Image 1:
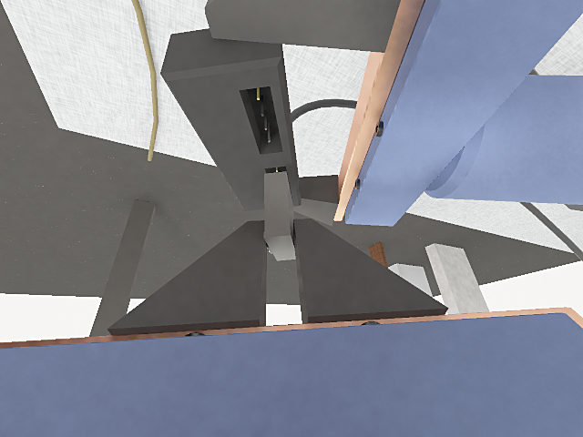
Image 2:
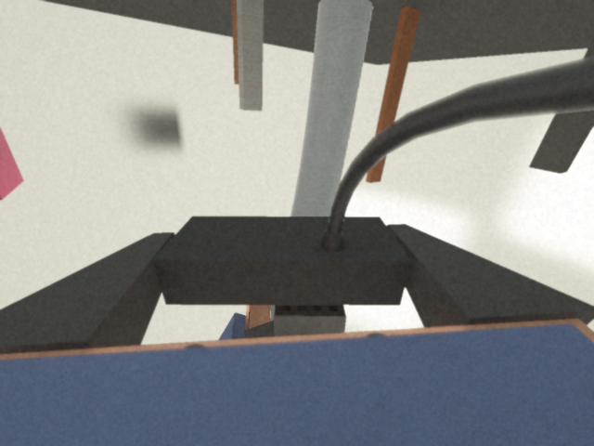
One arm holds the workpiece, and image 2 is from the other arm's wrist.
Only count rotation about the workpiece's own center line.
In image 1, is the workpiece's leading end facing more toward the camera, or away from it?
away
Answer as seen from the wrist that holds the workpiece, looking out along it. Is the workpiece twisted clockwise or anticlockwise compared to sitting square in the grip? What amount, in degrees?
anticlockwise, 7.3°
